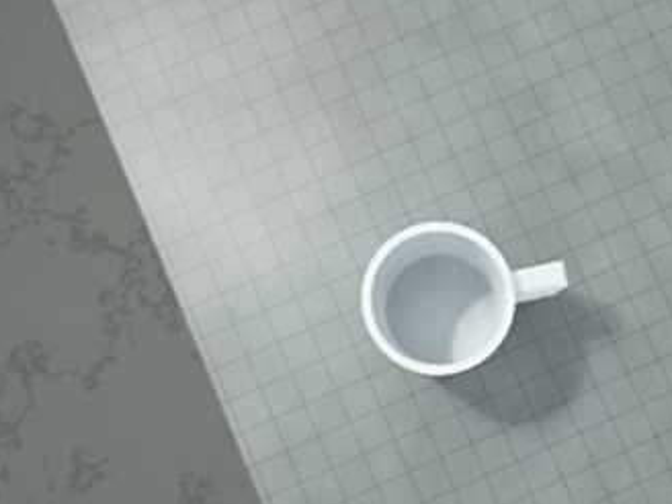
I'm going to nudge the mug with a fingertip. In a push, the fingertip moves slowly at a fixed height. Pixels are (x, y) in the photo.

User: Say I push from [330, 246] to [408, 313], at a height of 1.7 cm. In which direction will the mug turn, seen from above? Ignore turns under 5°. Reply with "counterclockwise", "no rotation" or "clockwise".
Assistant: counterclockwise
